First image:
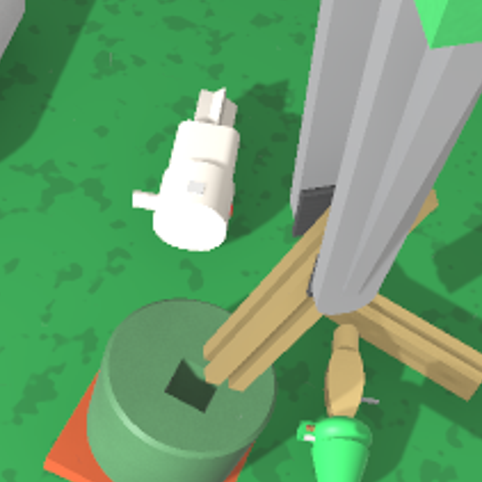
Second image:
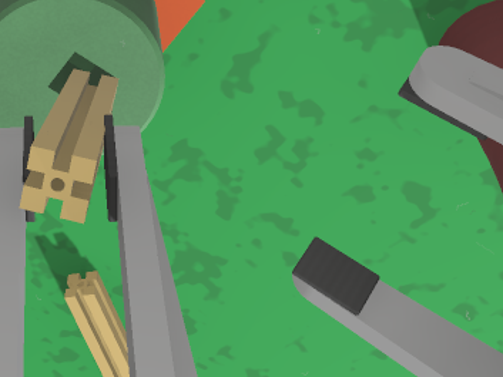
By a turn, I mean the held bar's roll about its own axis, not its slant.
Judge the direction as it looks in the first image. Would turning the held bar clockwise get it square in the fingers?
No

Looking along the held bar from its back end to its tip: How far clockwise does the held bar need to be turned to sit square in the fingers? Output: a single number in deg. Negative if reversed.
-12

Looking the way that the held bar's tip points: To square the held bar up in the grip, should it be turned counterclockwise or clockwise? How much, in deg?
12° counterclockwise

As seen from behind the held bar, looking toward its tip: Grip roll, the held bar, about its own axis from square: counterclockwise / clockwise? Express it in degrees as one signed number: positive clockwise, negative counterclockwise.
12
